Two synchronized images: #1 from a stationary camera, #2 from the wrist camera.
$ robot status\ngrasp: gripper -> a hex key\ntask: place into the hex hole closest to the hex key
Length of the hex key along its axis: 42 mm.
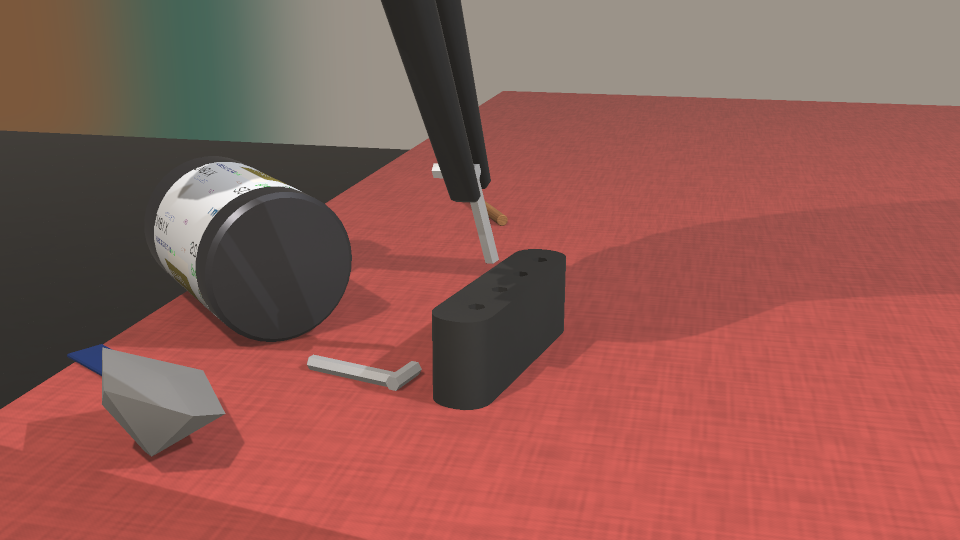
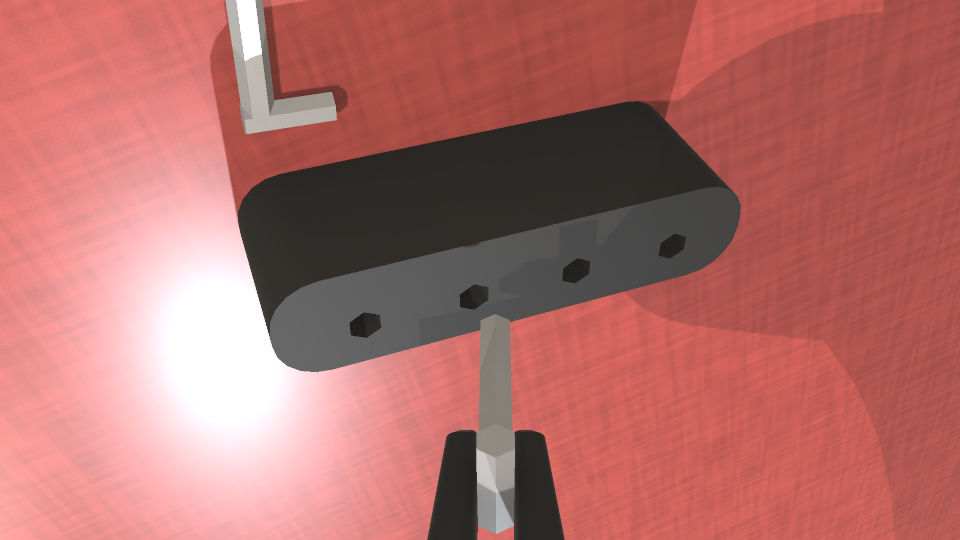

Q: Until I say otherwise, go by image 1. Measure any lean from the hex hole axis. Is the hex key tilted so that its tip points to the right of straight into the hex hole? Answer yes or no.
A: yes
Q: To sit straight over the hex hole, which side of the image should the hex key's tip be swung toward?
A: Left
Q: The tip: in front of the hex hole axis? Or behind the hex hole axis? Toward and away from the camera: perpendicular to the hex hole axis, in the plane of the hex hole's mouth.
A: Behind
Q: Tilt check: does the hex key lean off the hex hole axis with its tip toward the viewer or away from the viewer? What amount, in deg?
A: Away, 18°
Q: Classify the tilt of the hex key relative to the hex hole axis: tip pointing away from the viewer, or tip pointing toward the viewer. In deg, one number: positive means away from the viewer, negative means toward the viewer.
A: 18
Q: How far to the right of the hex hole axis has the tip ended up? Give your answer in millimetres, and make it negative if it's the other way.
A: -3
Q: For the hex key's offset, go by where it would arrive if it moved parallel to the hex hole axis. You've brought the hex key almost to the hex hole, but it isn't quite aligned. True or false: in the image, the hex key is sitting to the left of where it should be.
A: True
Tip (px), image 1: (491, 260)
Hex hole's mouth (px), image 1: (499, 289)
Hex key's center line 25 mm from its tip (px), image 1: (478, 205)
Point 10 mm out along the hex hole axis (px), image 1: (499, 264)
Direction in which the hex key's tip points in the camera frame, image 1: [0.21, 0.80, 0.57]
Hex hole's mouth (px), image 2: (474, 297)
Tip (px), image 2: (495, 325)
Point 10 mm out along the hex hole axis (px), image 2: (493, 332)
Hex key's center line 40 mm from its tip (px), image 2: (495, 507)
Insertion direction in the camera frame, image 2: [-0.35, -0.63, 0.70]
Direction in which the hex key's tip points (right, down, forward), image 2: [0.01, -0.62, 0.79]
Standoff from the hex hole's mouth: 11 mm
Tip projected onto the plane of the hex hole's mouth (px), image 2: (473, 284)
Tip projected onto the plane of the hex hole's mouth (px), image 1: (491, 288)
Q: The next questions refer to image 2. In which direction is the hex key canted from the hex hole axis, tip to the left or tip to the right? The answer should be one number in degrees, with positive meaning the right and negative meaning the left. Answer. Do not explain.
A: 18
